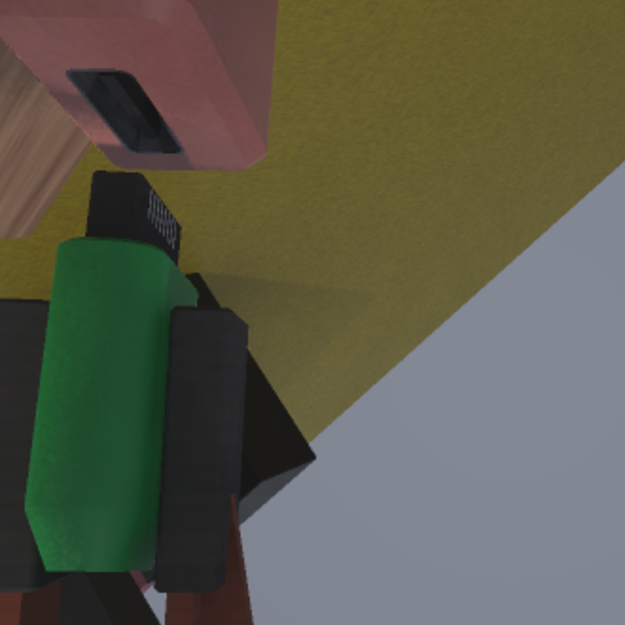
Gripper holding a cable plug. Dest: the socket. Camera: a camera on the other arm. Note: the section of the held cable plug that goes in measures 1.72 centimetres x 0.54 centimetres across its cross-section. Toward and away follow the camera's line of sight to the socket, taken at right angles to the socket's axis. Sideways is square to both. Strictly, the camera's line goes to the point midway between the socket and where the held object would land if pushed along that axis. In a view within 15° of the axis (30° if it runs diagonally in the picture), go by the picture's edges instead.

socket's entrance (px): (129, 115)
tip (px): (140, 200)
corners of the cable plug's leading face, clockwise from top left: (91, 169), (142, 171), (182, 227), (138, 225)
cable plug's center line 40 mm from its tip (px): (103, 551)
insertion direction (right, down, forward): [0.01, -0.97, 0.25]
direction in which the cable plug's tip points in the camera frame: [0.02, -0.98, 0.21]
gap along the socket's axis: 7.3 mm
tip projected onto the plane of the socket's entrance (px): (147, 143)

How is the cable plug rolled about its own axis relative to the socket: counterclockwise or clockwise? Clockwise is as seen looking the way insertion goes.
clockwise

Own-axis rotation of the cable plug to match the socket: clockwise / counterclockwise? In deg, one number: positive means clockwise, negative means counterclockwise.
-4.2

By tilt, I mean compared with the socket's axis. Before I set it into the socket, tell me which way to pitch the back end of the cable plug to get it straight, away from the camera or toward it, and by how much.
Toward the camera by 2.1°

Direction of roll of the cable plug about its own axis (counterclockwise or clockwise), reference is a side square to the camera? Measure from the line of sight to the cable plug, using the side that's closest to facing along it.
counterclockwise

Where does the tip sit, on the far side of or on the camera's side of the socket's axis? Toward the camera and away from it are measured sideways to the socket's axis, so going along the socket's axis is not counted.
far side

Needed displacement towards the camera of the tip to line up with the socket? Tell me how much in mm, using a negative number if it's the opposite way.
6.4

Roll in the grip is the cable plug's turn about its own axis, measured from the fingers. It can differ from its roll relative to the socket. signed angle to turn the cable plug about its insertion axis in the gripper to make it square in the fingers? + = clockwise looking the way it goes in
+2.7°

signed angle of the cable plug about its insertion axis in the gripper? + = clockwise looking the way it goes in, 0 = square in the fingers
-2.7°
